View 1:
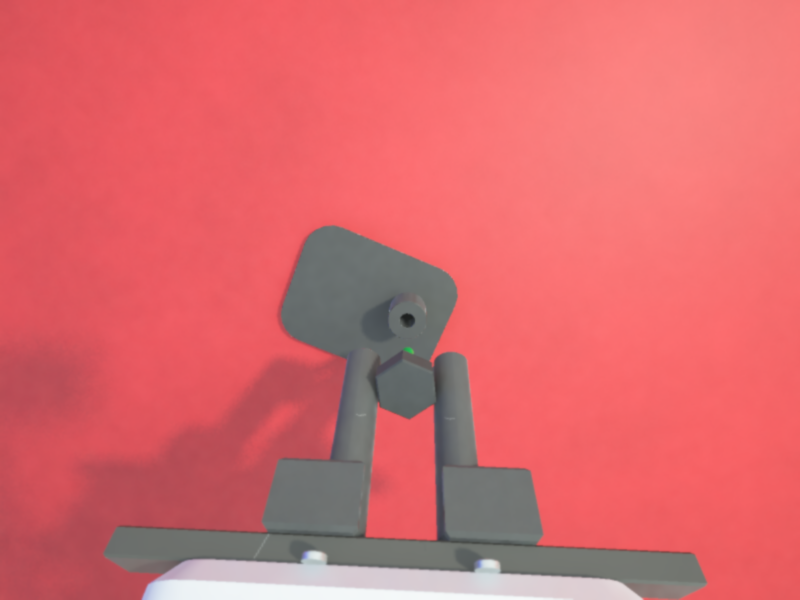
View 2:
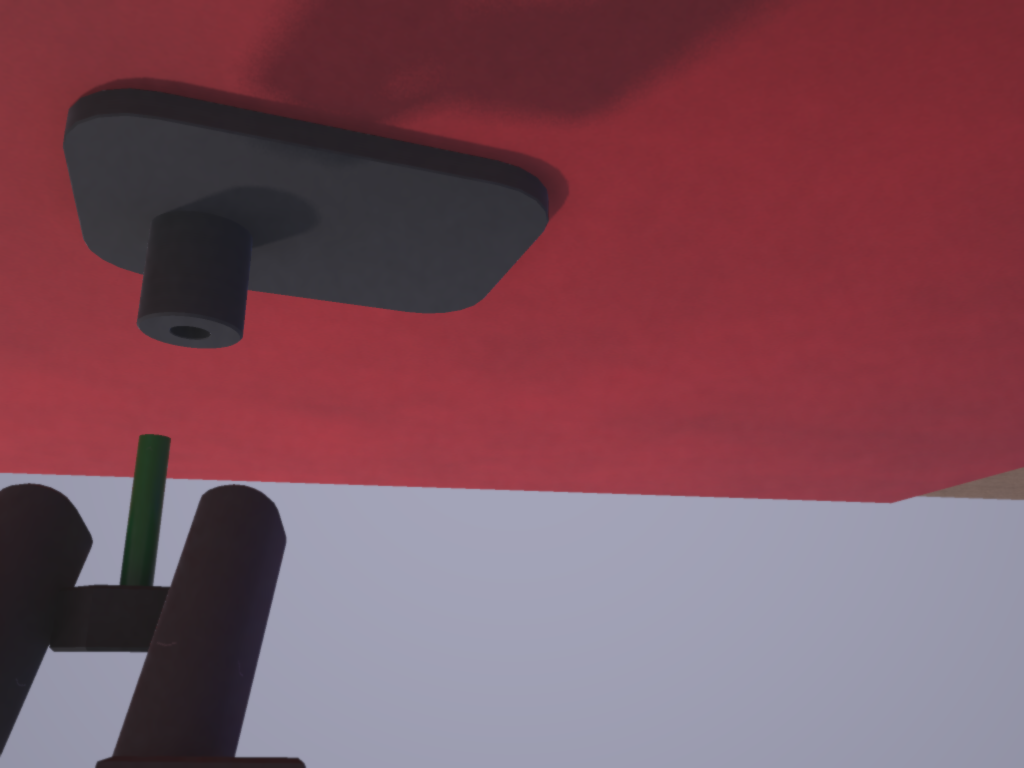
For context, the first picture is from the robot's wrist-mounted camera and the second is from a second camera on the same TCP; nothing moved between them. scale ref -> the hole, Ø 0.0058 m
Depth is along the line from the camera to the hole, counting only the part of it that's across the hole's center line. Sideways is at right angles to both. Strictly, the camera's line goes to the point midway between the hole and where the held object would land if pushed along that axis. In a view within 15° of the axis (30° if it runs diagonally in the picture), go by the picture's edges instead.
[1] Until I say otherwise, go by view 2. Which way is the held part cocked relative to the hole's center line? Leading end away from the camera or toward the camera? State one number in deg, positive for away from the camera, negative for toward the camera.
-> 1
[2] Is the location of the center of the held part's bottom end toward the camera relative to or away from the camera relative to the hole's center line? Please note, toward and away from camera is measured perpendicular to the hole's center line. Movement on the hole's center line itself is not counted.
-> toward
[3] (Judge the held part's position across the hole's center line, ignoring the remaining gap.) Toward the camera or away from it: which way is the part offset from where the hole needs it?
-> Toward
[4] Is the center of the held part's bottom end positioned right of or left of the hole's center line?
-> left
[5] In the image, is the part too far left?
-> Yes
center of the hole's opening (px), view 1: (407, 320)
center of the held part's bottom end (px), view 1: (407, 352)
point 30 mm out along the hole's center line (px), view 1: (406, 347)
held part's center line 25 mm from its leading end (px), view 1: (406, 385)
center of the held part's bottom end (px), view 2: (155, 437)
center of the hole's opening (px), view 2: (190, 333)
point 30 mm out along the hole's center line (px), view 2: (166, 532)
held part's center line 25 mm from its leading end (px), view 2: (131, 625)
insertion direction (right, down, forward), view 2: [0.01, -0.96, 0.29]
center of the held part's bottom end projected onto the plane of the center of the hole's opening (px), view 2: (170, 317)
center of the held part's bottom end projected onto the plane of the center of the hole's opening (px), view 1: (408, 336)
